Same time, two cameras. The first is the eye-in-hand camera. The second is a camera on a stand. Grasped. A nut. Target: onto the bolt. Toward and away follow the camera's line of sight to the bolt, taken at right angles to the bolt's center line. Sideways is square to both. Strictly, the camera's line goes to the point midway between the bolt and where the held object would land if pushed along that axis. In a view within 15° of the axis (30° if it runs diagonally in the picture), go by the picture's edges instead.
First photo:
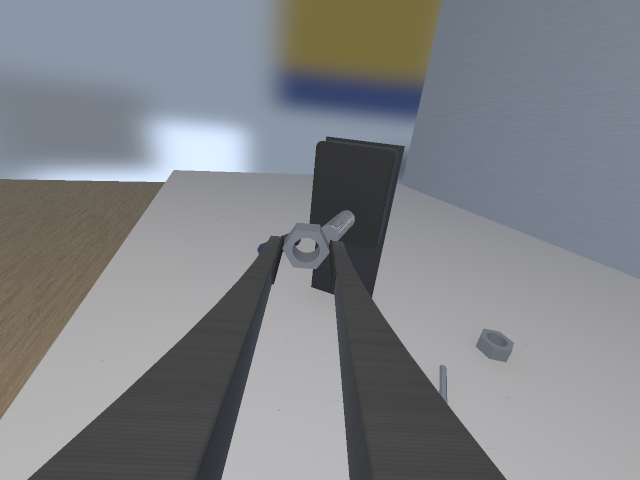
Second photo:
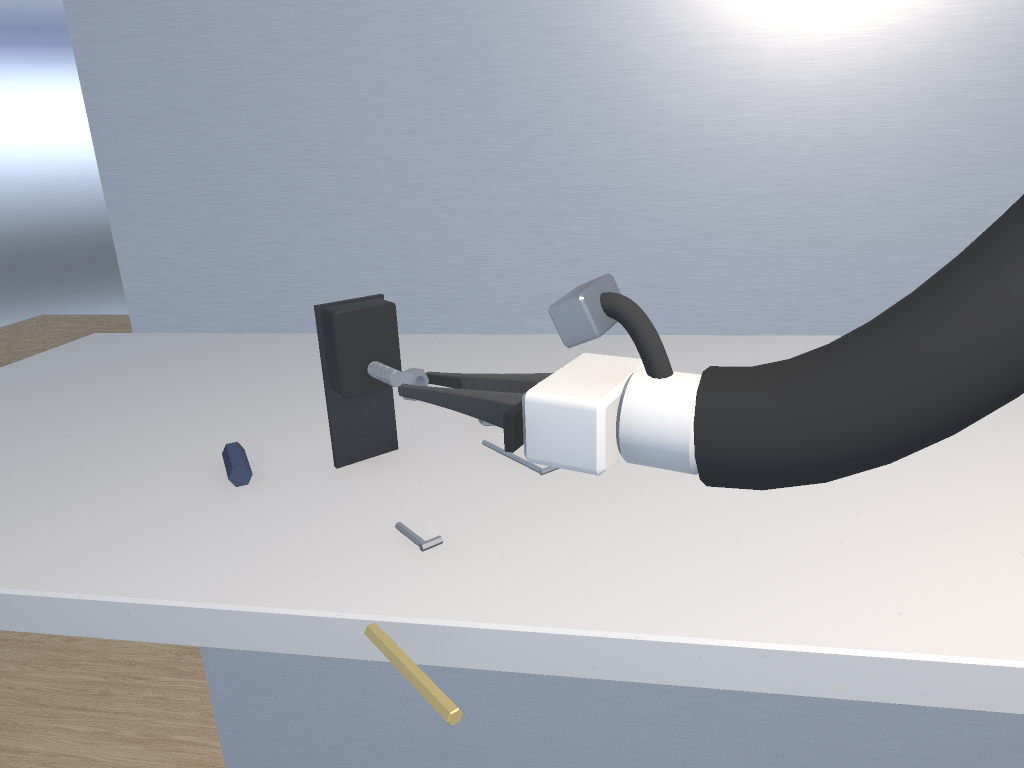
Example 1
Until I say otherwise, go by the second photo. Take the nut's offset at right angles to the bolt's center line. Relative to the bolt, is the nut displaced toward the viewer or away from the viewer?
Toward the viewer
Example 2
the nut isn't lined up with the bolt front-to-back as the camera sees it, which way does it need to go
back, away from the camera
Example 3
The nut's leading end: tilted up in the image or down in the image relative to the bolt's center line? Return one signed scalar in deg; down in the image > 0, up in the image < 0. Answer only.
13
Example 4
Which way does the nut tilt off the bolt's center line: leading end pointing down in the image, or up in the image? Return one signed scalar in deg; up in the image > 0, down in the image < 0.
-13
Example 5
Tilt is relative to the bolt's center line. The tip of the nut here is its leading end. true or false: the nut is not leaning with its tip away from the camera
true
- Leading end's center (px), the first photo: (306,241)
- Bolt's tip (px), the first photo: (328,234)
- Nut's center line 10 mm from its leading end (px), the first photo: (306,250)
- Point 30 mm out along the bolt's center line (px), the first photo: (306,255)
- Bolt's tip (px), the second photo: (397,379)
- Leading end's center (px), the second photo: (407,383)
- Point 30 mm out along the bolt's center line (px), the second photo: (419,389)
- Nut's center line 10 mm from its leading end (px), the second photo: (419,385)
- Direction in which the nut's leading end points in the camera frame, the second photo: [-0.88, -0.12, 0.46]
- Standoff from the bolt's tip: 21 mm
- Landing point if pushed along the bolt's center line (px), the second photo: (392,376)
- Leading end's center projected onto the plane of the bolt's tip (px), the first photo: (322,228)
